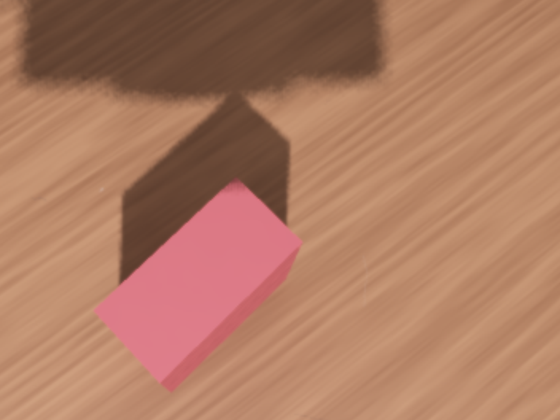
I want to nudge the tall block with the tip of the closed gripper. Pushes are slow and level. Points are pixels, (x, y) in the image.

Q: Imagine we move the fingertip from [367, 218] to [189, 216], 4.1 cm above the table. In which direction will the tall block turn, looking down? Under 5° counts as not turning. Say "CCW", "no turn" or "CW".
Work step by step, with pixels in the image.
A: In the image, it goes mostly left.
The center of mass is at [201, 293]. Projected to the push's height, it's at [200, 288].
The push's line passes above the center of mass.
Pushing left, above the center of mass, turns it counterclockwise.
Answer: CCW
